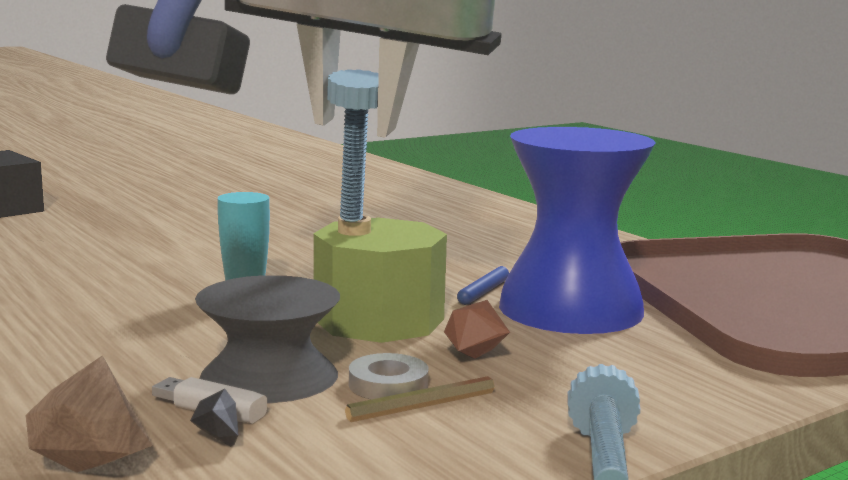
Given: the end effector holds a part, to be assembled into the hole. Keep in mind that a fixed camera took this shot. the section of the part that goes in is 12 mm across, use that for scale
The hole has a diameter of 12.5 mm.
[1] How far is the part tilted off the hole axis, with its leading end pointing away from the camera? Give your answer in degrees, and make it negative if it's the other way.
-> 11
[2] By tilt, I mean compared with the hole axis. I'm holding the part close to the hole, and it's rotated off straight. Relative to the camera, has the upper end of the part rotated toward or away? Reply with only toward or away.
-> toward
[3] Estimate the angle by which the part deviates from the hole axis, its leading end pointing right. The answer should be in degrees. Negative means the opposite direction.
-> -2
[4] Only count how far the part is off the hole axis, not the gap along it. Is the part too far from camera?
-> No
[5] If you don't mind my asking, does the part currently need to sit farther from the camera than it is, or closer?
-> farther
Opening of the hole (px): (354, 217)
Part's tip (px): (351, 217)
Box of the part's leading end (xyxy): [340, 212, 362, 222]
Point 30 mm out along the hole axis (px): (355, 160)
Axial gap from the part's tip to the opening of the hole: 2.1 mm
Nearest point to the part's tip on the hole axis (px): (354, 213)
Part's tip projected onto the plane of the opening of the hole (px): (351, 221)
